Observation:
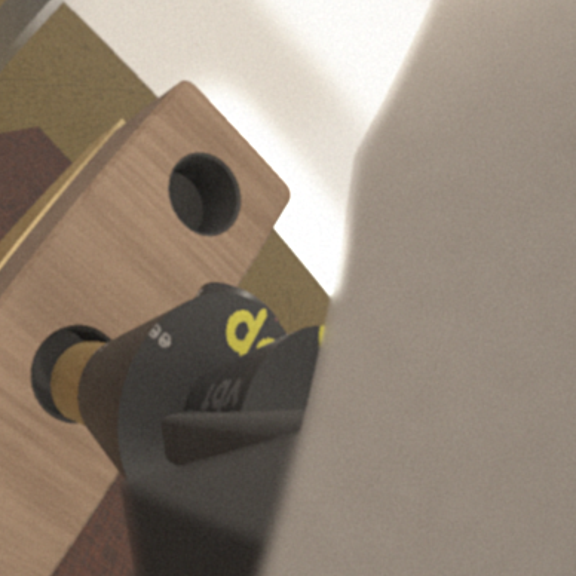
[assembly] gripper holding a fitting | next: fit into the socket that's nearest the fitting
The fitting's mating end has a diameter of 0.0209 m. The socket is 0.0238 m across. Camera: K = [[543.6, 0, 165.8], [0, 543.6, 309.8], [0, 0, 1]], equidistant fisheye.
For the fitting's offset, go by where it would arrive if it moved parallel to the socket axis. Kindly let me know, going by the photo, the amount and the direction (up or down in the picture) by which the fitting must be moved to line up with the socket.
Up, 1.4 mm
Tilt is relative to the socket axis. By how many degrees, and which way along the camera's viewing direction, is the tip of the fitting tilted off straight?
6.6° toward the camera
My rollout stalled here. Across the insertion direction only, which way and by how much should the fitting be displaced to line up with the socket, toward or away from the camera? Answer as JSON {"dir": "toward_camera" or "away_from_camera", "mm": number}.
{"dir": "toward_camera", "mm": 1.8}
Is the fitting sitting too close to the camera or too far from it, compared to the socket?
Too far
